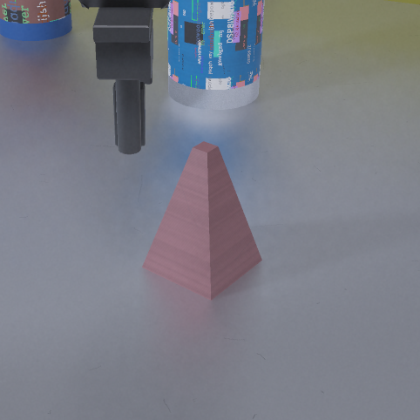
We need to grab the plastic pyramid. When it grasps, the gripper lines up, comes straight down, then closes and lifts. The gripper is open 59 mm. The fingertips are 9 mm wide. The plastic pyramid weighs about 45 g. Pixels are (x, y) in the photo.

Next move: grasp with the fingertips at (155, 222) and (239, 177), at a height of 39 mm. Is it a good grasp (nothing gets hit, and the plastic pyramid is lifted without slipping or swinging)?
Yes
